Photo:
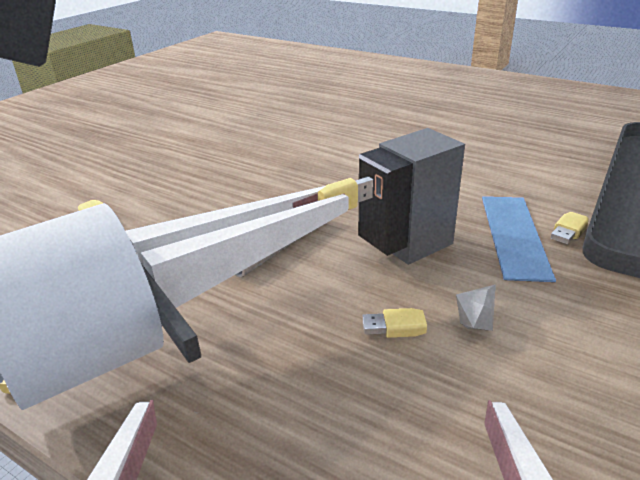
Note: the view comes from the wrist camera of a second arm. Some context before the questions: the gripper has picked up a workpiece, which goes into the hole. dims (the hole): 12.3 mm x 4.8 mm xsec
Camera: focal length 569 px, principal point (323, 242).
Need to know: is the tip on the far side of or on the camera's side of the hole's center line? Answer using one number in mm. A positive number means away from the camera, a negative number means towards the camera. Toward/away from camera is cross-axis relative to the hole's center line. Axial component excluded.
-1.0
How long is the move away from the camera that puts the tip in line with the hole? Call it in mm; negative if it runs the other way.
1.0
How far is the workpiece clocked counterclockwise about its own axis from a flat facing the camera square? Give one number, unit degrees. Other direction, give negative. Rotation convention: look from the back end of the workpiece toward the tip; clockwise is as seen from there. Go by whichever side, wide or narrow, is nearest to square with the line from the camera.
-31.8
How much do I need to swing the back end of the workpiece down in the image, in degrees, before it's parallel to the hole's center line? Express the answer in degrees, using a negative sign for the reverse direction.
1.9
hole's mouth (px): (378, 186)
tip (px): (370, 187)
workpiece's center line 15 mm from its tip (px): (349, 194)
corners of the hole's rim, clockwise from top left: (376, 175), (381, 178), (380, 197), (375, 194)
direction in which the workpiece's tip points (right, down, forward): [0.84, -0.30, 0.45]
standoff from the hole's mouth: 6.1 mm
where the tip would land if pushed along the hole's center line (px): (378, 184)
